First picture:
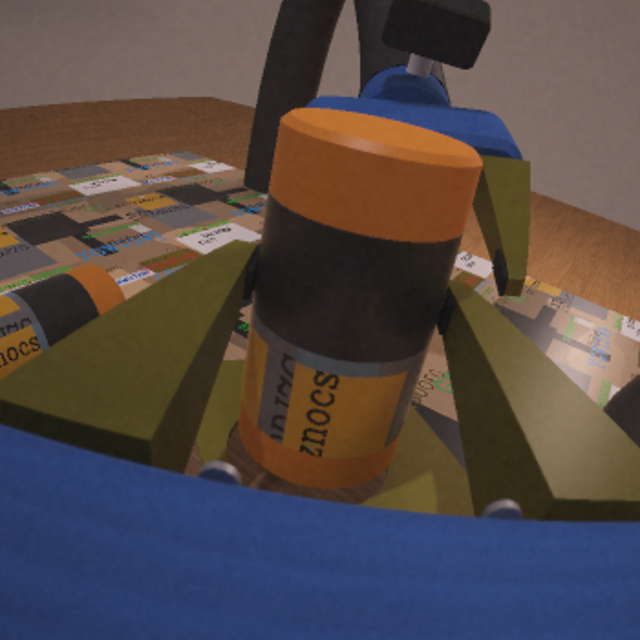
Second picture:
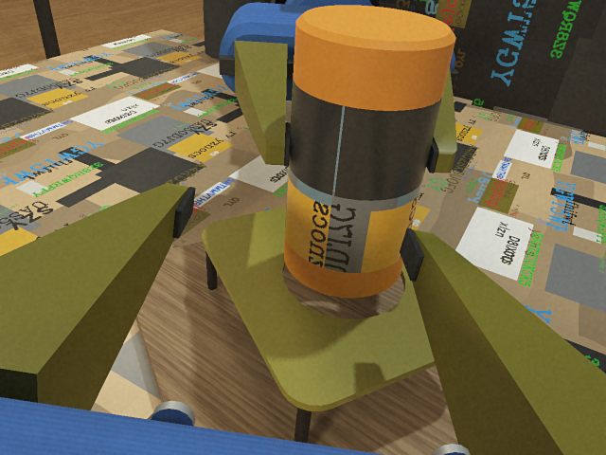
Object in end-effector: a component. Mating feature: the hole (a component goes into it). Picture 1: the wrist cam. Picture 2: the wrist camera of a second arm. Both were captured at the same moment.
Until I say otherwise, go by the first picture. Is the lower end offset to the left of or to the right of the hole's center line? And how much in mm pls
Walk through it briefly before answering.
Lower end at [316, 435], hole at [308, 450]
Gap along the axis ≈ 7.4 mm
Pushed straight in, it lands at [313, 451]
Its miss has a component of 4.7 px to the right
Scale that way ≈ 3.06 px/mm
Offset = 4.7 / 3.06 = 1.5 mm
=> right, 1.5 mm
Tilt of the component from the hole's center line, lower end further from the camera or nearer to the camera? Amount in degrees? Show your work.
If it were straight, the component would be seen about 49° from end-on
It's seen about 49° from end-on
Its top leans 49 - 49 = 0°
=> 0 degrees
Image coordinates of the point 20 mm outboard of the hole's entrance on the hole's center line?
[318, 403]
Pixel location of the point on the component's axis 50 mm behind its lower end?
[346, 298]
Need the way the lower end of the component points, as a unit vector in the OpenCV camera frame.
[-0.20, 0.89, 0.41]
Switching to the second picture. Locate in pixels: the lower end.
[342, 260]
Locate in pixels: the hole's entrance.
[343, 274]
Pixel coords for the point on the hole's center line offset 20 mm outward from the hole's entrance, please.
[349, 237]
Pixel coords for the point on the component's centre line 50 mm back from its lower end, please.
[357, 155]
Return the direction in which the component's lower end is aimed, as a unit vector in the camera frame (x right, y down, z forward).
[-0.07, 0.82, 0.57]
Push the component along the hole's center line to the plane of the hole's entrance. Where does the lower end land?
[340, 273]
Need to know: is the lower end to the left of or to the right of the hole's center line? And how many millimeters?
left, 1.6 mm
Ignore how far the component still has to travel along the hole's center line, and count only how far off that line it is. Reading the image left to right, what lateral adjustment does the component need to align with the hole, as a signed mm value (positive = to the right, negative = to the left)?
+1.6 mm
